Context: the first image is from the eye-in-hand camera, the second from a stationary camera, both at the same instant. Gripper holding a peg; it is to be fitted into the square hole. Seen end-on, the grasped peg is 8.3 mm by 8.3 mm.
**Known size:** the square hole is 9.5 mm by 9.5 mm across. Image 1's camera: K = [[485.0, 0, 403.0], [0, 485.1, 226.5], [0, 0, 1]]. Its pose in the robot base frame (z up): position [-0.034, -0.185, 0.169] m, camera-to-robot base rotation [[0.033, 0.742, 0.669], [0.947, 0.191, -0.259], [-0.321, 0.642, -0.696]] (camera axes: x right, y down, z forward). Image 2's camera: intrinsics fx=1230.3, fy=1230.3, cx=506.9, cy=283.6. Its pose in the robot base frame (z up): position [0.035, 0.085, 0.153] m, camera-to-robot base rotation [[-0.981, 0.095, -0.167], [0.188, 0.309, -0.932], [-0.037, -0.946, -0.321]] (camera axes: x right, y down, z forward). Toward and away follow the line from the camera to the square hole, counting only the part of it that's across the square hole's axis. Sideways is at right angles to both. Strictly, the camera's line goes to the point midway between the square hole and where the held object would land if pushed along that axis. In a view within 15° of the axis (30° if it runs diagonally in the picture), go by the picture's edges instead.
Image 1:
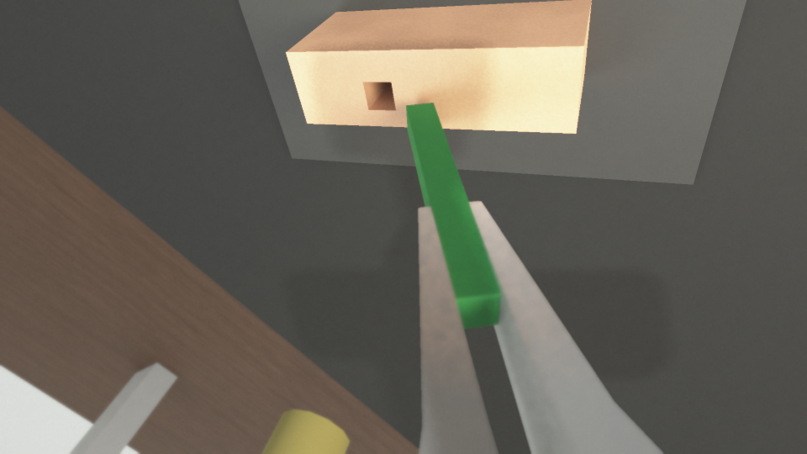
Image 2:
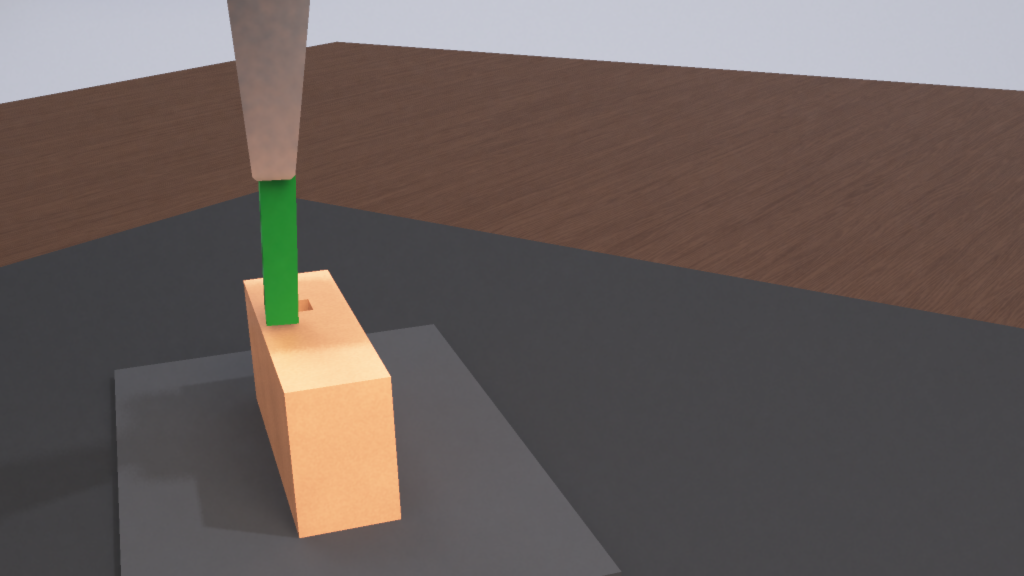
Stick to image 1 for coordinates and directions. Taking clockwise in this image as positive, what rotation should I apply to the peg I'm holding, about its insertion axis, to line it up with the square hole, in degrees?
-5°

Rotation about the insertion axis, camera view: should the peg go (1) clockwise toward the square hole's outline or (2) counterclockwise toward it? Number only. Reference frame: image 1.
2

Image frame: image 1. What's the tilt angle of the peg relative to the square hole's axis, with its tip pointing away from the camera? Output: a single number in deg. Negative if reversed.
17

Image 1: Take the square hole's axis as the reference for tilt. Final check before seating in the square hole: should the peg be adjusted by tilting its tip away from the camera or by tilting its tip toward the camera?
It should be adjusted by tilting its tip 17° toward the camera.
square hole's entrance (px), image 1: (379, 96)
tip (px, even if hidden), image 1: (420, 116)
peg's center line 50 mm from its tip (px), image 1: (448, 215)
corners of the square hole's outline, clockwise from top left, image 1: (362, 81), (391, 81), (396, 110), (368, 109)
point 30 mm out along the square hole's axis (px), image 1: (339, 147)
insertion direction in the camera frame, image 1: [0.32, -0.64, 0.70]
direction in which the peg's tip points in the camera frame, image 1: [-0.10, -0.62, 0.78]
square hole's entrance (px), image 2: (293, 306)
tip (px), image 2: (281, 315)
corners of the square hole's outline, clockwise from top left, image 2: (273, 303), (308, 299), (313, 309), (278, 314)
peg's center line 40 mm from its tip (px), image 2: (277, 195)
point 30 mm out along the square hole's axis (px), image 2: (282, 200)
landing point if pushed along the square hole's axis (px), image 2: (282, 325)
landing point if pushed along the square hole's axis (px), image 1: (422, 111)

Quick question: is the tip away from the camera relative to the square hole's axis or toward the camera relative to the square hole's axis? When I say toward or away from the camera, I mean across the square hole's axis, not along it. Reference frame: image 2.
toward
